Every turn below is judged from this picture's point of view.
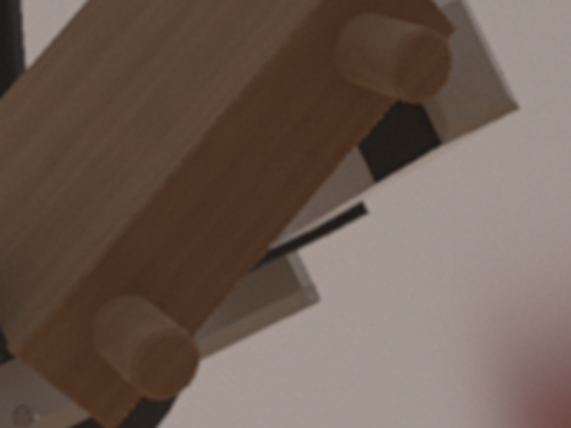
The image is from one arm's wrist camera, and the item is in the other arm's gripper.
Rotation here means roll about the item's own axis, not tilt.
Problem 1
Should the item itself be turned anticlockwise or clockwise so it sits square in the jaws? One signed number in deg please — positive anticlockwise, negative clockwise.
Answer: -26
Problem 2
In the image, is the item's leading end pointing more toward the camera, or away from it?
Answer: toward
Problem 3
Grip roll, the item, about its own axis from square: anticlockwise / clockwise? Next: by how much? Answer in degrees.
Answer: 26° anticlockwise
